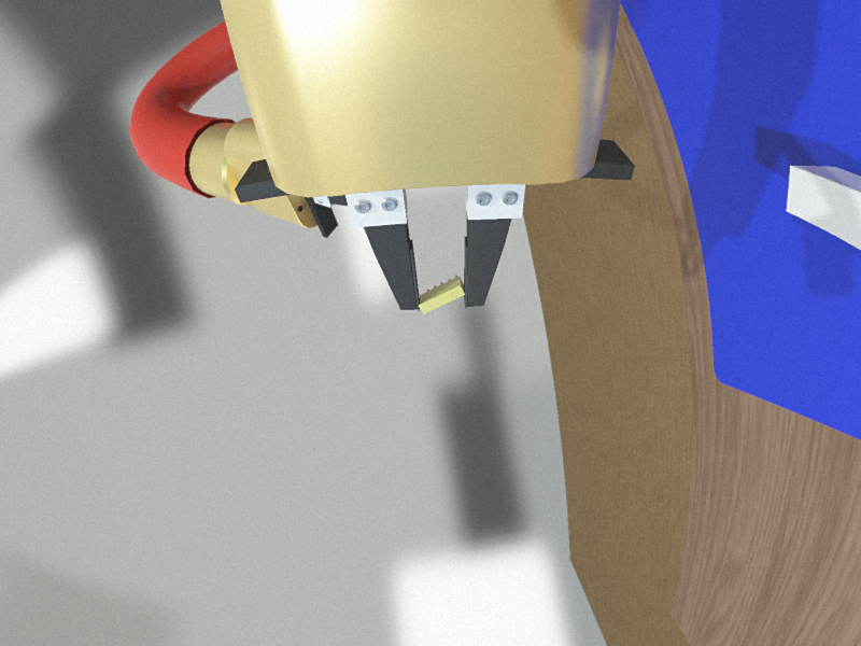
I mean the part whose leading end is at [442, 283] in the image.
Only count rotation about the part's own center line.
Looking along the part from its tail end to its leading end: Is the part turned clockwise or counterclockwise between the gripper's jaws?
Counterclockwise
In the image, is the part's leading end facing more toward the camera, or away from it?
Away
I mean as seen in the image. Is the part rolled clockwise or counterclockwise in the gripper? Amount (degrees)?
24° counterclockwise
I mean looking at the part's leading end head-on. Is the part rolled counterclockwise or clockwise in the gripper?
Clockwise
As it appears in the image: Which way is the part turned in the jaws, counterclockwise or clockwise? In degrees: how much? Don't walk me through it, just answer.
24° counterclockwise
